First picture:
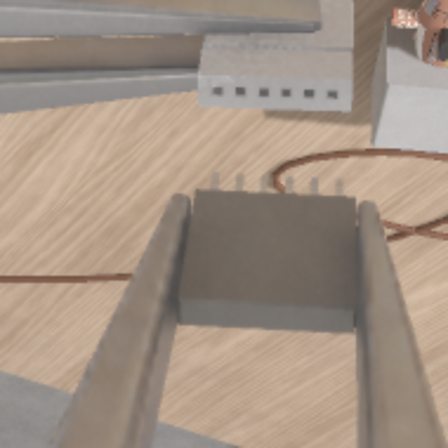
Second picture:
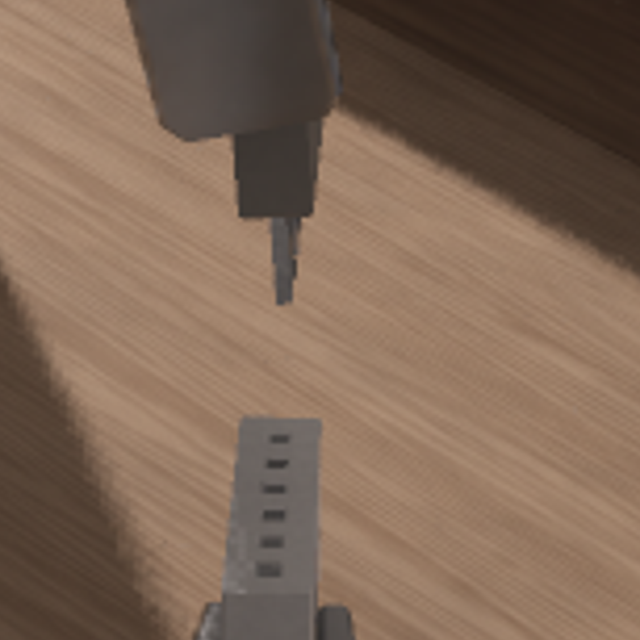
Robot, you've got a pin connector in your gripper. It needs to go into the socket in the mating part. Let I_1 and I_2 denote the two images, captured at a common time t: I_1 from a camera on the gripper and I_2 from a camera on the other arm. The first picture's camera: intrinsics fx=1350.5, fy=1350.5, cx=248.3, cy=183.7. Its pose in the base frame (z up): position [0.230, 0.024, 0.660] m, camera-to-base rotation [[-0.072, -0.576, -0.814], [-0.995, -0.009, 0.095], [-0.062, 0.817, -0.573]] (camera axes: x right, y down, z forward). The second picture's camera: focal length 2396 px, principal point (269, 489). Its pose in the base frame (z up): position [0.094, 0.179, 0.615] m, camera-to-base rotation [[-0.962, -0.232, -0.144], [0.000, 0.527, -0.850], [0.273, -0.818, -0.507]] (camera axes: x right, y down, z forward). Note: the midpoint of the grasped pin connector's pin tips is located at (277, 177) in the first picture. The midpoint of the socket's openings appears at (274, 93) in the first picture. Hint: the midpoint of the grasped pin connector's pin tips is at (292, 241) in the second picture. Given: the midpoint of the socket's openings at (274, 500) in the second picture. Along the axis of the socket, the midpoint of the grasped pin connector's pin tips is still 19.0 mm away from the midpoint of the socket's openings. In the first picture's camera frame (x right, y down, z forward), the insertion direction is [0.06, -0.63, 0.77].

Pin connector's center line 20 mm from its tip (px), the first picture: (270, 266)
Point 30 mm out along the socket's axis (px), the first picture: (264, 222)
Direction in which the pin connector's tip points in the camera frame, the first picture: [0.06, -0.58, 0.81]
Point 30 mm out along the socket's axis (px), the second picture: (275, 89)
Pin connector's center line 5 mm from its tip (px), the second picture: (287, 170)
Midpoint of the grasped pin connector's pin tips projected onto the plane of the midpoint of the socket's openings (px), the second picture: (290, 491)
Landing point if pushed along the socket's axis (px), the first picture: (283, 99)
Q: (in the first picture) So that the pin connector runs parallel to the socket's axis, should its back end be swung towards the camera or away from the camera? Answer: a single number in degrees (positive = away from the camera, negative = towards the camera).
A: +4
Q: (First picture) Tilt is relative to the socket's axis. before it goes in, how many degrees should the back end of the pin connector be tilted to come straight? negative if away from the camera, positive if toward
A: -4°
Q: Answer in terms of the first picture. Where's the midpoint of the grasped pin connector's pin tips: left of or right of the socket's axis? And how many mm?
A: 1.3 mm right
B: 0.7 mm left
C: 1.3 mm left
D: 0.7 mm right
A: A
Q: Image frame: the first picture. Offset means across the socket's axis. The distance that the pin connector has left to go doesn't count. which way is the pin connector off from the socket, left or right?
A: right
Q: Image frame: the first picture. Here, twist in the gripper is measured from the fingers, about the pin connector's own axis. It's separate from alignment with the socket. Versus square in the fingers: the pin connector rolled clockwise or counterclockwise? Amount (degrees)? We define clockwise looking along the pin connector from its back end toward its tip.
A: 1° clockwise
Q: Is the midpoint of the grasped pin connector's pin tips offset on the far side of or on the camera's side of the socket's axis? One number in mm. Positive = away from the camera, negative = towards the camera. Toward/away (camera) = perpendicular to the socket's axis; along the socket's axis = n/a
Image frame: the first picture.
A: +1.0
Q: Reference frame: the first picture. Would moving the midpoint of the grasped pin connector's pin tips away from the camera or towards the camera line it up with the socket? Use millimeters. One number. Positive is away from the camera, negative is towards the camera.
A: -1.0
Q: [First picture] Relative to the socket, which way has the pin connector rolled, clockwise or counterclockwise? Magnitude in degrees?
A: 1° clockwise
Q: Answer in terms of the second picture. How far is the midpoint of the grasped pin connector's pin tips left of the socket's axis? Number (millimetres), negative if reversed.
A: -1.2
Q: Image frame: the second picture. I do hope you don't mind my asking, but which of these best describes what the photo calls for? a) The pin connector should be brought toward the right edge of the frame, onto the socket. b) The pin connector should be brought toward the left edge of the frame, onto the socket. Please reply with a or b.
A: b
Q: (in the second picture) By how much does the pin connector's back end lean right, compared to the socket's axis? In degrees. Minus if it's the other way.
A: -4
